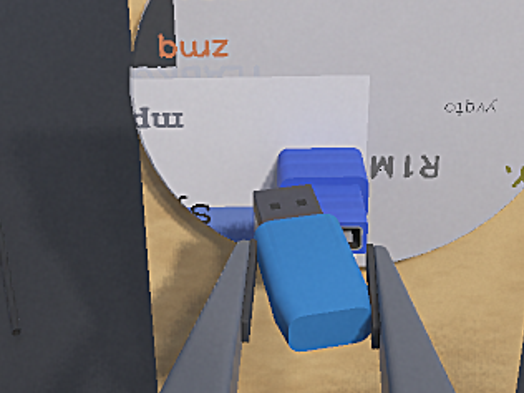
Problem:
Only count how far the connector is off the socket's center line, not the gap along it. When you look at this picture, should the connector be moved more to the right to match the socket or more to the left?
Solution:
right
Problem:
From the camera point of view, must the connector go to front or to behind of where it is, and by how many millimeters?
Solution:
To behind, 12.8 mm
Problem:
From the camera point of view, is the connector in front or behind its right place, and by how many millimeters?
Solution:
In front, 12.8 mm
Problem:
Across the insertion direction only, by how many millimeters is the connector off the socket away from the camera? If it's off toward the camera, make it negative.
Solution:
-12.8 mm
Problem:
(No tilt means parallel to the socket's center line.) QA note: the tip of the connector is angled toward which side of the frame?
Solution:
Left
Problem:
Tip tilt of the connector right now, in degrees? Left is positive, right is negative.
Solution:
+10°
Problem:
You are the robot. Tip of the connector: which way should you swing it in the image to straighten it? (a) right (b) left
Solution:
a
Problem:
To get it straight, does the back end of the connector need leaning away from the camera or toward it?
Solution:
Toward the camera
